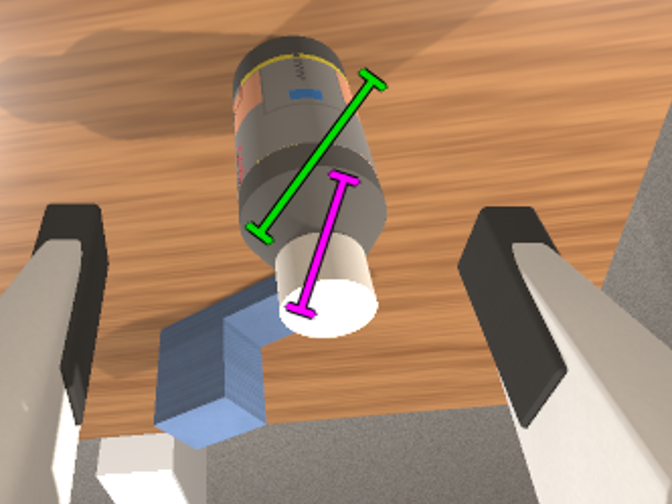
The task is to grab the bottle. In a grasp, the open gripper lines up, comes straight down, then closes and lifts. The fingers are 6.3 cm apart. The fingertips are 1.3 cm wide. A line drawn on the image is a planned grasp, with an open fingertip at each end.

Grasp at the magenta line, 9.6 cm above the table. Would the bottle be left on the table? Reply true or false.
false
